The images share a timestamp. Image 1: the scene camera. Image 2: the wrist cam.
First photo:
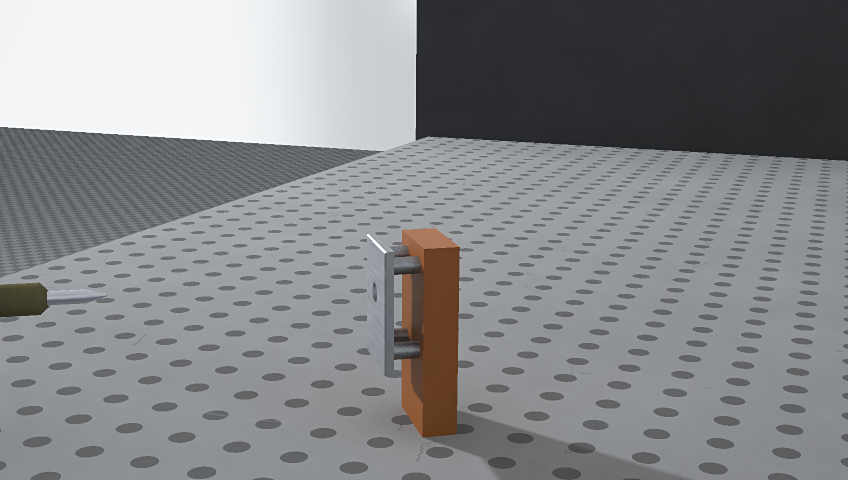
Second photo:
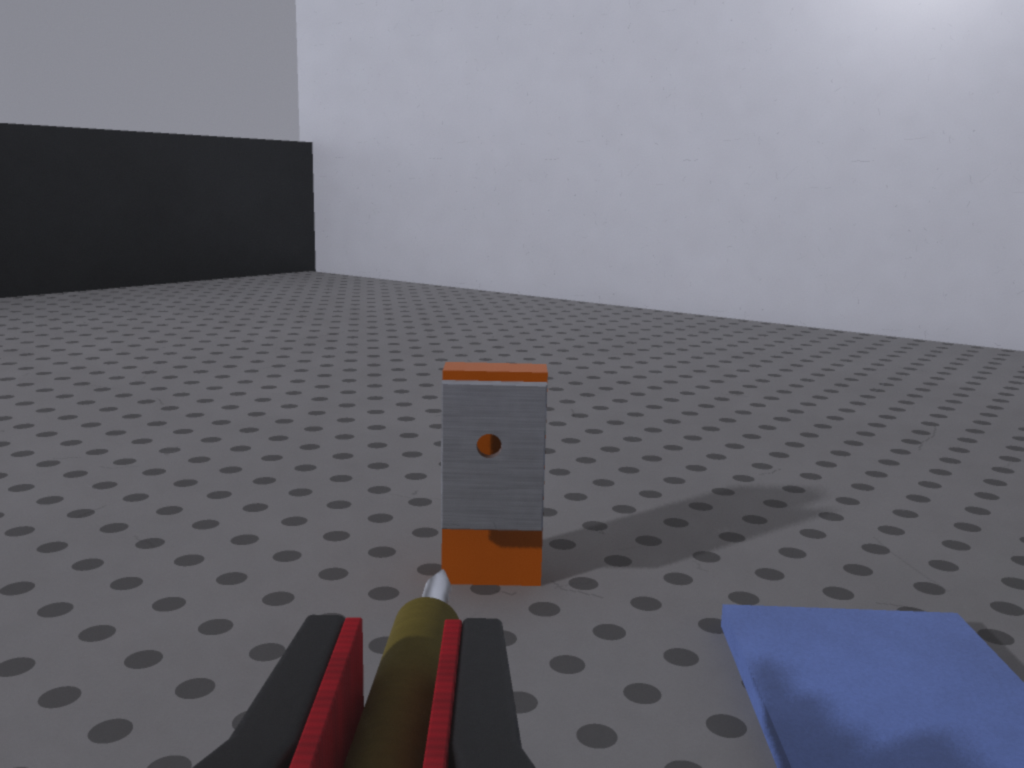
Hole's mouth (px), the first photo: [374, 292]
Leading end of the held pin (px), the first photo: [107, 295]
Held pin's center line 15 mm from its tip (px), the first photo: [50, 298]
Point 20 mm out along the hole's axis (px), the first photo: [306, 296]
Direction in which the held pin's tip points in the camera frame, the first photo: [0.98, -0.04, 0.21]
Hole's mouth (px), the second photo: [489, 446]
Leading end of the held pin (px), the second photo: [442, 571]
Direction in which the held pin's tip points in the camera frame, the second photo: [0.04, -0.22, 0.97]
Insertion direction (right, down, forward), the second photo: [0.00, -0.22, 0.97]
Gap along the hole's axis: 75 mm
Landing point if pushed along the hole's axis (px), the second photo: [466, 435]
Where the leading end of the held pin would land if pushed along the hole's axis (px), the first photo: [370, 279]
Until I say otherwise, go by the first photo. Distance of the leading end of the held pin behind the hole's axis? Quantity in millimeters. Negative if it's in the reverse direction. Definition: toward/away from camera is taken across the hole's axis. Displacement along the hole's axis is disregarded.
4
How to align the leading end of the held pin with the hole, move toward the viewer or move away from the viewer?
Toward
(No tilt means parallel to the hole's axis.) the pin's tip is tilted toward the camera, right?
yes
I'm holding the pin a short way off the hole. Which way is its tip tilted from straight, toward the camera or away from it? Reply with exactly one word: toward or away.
toward
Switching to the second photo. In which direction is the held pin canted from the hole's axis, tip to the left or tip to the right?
Right
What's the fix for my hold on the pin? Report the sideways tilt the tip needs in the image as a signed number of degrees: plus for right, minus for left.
-2°
